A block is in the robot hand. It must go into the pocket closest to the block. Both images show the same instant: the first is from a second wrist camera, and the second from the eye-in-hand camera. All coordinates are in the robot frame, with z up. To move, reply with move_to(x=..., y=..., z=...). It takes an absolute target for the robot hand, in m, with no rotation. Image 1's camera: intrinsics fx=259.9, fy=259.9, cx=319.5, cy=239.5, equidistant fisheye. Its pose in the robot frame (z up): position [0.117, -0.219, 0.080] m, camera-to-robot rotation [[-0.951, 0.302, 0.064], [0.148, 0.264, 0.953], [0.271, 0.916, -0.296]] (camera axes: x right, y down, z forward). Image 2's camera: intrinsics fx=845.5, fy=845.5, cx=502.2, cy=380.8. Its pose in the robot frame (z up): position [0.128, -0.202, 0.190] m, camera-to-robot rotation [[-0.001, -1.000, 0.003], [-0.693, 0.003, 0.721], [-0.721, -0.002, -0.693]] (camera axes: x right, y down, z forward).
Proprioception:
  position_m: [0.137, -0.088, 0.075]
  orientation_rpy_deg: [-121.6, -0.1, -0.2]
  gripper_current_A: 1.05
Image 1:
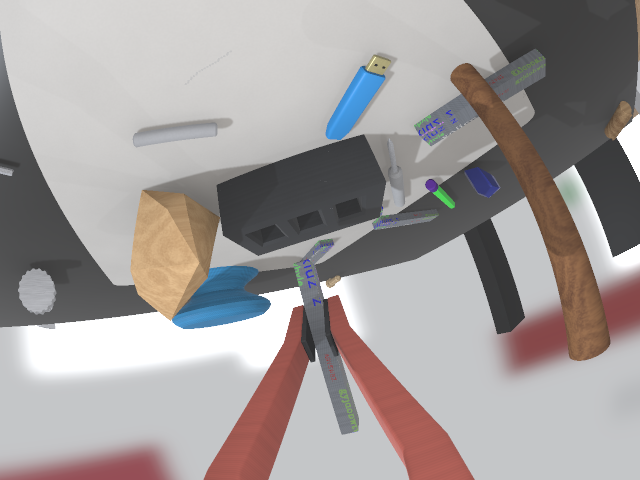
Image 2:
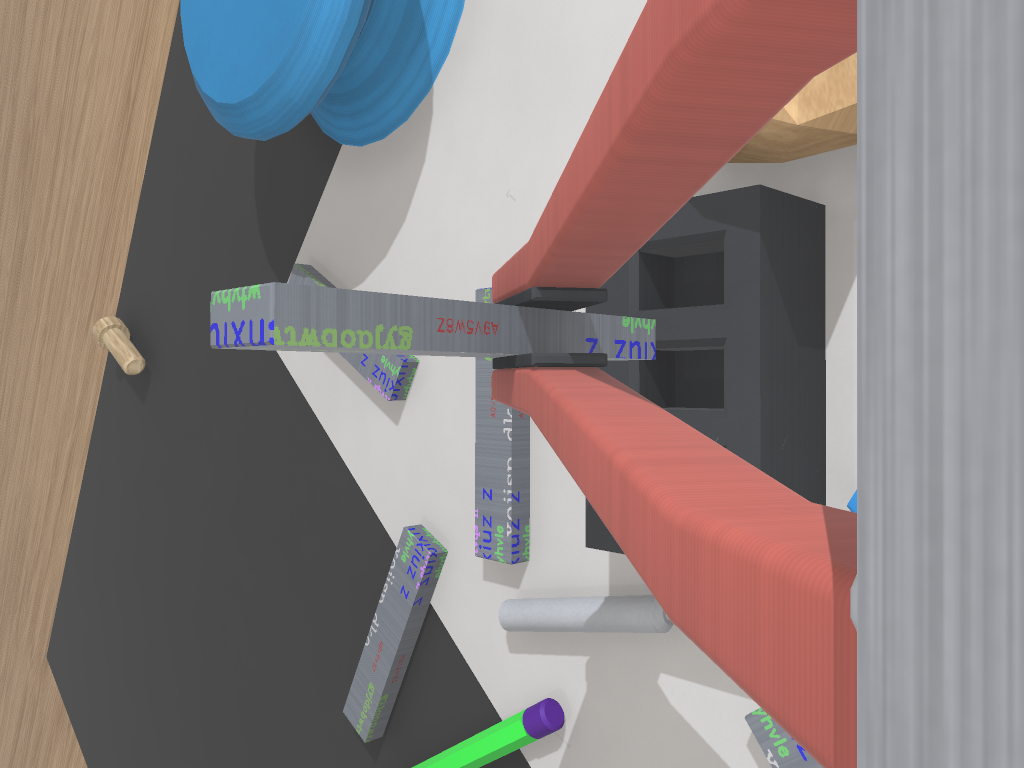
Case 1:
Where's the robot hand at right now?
[0.137, -0.088, 0.075]

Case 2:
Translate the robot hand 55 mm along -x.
move_to(x=0.082, y=-0.088, z=0.075)
